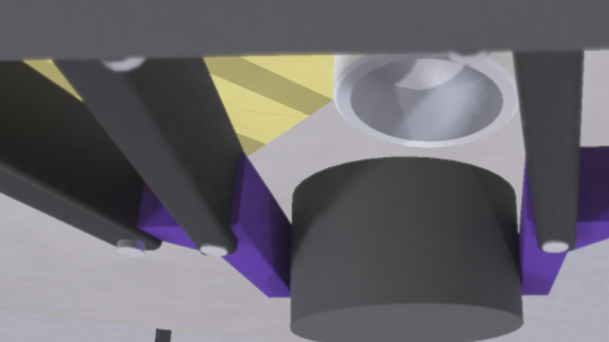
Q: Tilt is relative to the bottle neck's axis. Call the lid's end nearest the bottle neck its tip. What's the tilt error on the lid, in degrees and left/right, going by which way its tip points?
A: 2° left
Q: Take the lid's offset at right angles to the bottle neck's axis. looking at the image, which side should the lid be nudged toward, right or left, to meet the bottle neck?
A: right
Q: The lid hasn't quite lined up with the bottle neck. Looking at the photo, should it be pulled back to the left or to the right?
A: It should be pulled back to the right.
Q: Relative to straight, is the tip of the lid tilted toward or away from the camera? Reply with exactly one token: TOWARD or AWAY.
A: TOWARD
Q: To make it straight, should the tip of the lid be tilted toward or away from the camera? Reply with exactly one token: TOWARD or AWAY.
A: AWAY
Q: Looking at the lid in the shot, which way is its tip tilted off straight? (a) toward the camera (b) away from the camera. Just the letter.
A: a
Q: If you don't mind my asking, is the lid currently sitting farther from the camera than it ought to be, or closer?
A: closer
